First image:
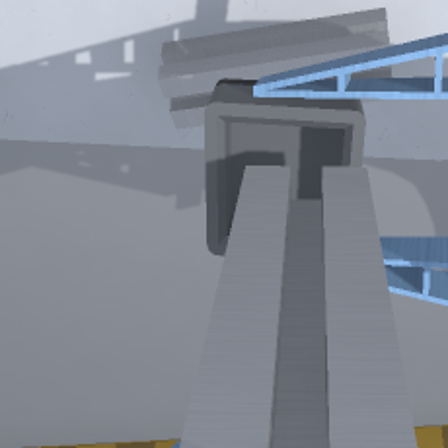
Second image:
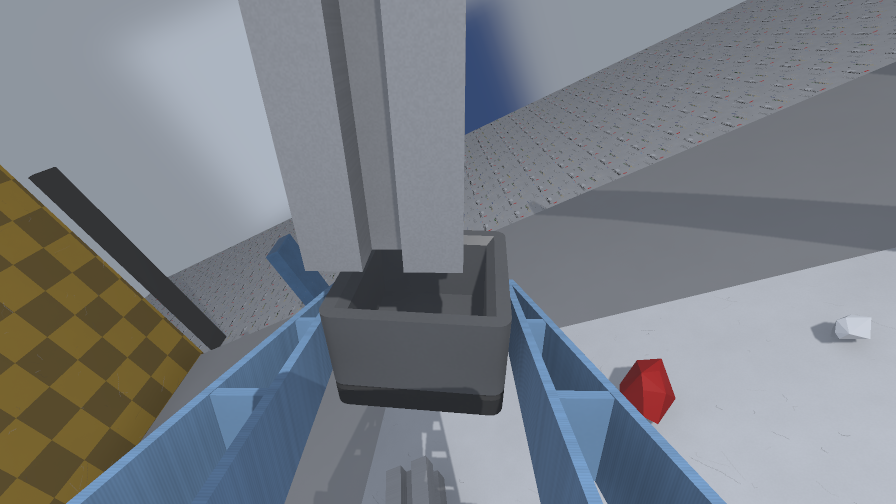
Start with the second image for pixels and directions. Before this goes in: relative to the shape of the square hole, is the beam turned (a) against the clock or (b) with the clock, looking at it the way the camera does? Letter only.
a
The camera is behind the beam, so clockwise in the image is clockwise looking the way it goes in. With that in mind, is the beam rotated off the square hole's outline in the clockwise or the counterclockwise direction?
It's rotated off in the counterclockwise direction.
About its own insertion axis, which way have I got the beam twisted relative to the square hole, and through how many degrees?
Counterclockwise, through 2.7 degrees.
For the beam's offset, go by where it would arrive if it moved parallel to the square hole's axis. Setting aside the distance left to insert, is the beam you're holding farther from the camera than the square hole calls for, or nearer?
Nearer
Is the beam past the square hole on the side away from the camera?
No
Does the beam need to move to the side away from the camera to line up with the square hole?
Yes
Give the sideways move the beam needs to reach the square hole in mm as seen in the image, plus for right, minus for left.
+6.3 mm
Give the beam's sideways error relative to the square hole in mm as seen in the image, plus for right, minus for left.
-6.3 mm
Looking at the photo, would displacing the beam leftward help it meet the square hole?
No
